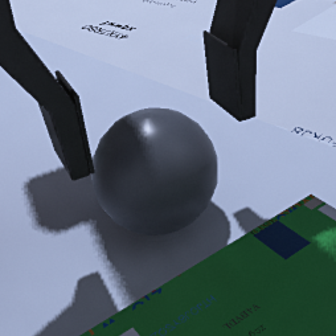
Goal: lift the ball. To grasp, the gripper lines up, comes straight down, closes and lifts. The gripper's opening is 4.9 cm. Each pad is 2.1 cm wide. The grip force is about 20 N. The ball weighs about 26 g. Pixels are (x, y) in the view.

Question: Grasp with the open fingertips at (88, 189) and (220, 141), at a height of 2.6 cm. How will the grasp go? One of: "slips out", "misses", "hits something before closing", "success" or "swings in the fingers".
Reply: success
